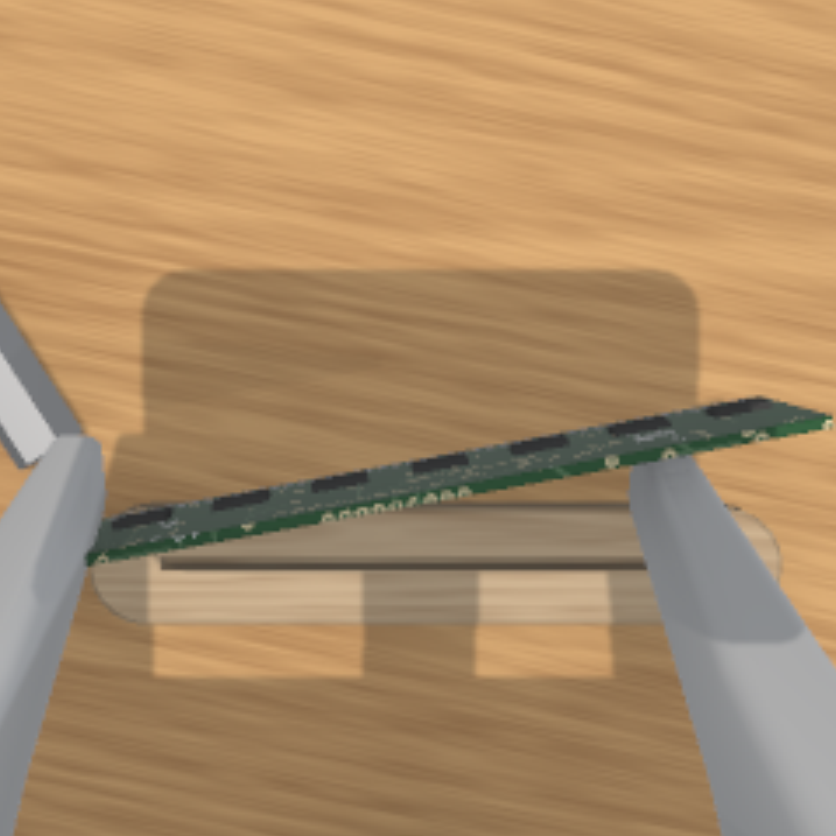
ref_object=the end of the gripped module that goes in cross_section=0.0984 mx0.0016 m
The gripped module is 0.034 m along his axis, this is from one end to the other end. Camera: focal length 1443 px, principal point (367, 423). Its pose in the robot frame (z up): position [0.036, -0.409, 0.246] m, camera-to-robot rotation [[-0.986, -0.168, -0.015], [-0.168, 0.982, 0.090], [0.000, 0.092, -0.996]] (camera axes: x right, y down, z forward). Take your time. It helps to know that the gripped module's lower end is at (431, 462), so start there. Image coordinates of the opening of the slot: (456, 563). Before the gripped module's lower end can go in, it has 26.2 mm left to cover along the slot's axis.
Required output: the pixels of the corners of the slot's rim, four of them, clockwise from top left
(173, 557), (739, 557), (738, 570), (173, 570)

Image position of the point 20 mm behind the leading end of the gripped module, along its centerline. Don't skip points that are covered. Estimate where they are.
(437, 479)

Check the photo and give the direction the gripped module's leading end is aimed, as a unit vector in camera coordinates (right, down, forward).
[0.00, -0.09, 1.00]

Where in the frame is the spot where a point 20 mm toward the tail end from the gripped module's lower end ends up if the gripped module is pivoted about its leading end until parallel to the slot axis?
(437, 479)

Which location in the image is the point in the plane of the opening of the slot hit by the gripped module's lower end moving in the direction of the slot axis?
(424, 443)

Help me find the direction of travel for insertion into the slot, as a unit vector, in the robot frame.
[0.00, 0.00, -1.00]

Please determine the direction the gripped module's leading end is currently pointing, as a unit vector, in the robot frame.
[0.00, 0.00, -1.00]

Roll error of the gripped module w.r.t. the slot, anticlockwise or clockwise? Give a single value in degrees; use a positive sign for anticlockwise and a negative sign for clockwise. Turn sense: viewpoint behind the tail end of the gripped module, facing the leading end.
10.6

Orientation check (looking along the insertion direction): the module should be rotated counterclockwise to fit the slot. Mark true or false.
False

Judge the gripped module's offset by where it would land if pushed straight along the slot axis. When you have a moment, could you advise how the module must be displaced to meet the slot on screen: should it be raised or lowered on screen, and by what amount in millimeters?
Lowered, 20.3 mm

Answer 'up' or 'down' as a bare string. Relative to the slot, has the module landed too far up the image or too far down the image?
up

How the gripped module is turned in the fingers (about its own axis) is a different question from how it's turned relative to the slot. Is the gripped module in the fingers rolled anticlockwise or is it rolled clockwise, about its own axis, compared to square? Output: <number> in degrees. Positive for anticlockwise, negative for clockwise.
10.6

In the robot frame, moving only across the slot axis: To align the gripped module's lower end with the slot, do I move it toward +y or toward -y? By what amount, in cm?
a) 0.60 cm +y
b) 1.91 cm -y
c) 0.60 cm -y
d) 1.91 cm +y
d
